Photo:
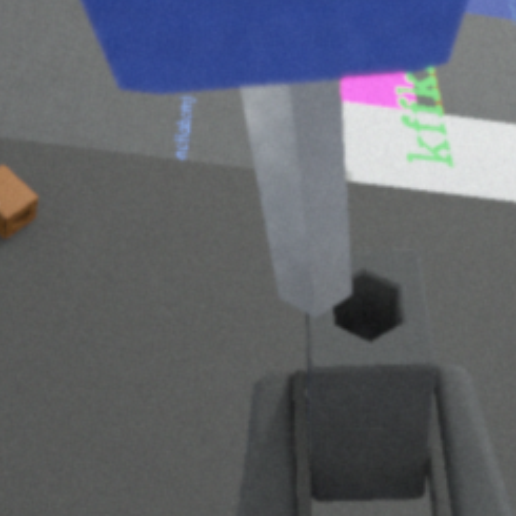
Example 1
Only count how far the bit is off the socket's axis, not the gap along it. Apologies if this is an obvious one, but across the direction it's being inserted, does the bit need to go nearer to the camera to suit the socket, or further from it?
further

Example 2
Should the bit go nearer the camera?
No

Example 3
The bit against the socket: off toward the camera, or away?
toward the camera

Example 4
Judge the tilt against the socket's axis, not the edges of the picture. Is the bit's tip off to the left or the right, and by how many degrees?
The right, 2°

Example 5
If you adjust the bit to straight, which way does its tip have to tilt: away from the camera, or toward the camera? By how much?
Toward the camera, 15 degrees

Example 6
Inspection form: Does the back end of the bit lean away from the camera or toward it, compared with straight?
The back end leans 15° toward the camera.

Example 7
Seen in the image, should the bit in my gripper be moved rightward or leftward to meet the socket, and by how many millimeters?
Rightward, 5.0 mm

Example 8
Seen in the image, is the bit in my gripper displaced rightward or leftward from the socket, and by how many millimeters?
Leftward, 5.0 mm

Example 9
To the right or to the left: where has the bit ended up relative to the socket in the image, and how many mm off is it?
To the left, 5.0 mm
